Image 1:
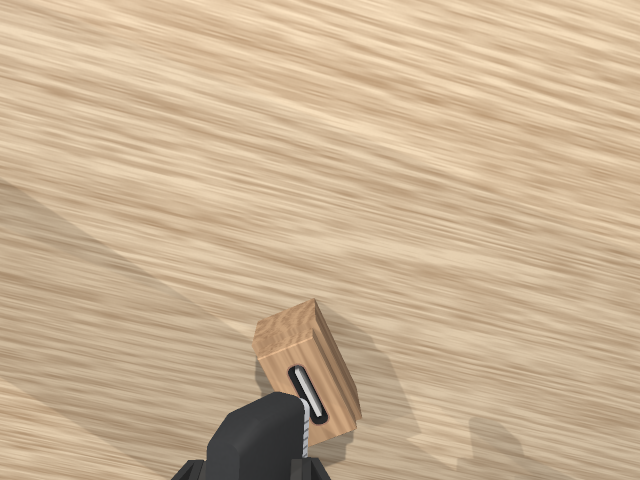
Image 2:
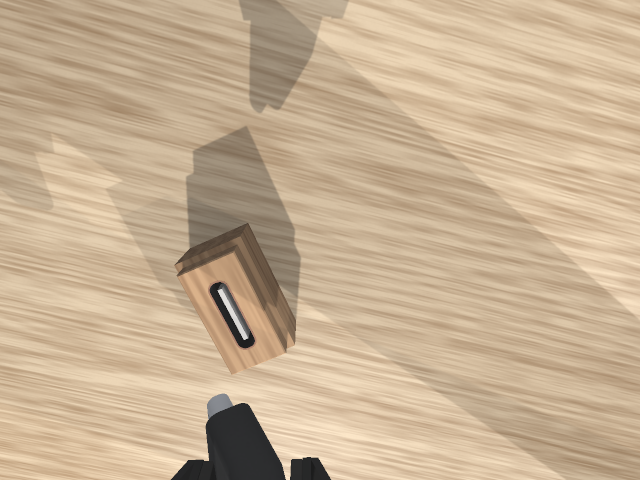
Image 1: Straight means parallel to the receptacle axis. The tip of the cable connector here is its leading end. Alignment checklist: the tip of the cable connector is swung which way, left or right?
right

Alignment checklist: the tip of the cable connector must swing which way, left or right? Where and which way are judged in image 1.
left

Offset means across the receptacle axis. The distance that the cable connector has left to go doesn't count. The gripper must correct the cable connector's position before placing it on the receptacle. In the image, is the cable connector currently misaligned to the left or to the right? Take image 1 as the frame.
To the left

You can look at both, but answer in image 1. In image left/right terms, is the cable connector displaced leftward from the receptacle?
Yes

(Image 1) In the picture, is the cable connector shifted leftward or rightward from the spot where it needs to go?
It's shifted leftward.

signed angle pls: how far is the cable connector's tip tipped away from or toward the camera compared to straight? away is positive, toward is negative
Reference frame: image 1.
+16°

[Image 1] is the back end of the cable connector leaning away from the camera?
no

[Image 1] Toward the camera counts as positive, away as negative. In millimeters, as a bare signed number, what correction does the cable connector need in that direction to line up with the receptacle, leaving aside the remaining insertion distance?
-11

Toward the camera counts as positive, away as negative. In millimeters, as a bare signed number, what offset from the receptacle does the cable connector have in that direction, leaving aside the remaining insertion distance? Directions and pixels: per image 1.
11

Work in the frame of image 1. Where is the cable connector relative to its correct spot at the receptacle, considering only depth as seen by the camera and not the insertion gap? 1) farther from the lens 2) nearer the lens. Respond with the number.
2

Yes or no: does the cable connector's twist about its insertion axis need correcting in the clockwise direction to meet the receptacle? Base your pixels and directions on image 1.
No

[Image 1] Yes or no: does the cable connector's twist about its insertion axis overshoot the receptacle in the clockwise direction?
Yes

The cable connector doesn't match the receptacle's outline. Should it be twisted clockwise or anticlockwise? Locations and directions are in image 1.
anticlockwise
